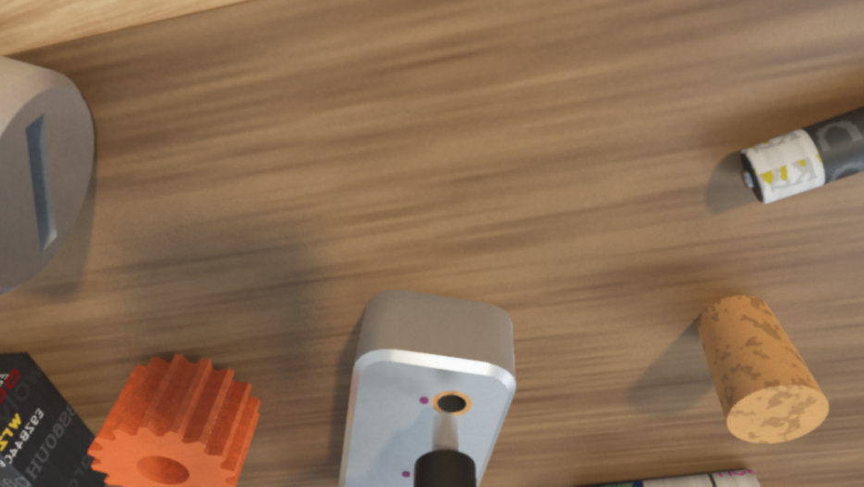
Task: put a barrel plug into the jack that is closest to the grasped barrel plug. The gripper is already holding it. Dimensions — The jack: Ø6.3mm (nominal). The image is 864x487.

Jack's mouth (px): (451, 403)
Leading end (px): (445, 417)
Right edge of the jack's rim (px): (466, 404)
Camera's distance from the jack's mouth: 13.7 cm
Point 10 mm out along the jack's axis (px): (450, 445)
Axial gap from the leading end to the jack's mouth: 5 mm
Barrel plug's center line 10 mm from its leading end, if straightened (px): (442, 462)
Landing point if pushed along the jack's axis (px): (446, 396)
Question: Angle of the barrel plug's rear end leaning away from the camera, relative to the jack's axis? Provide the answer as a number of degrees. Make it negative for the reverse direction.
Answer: 0
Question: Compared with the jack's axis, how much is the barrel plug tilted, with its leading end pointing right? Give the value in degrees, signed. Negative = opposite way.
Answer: -2
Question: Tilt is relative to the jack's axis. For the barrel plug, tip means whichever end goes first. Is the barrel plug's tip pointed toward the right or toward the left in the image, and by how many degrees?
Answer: Toward the left, 2°
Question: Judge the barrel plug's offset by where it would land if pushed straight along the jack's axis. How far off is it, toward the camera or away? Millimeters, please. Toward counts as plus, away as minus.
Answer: +2 mm
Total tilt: 2°
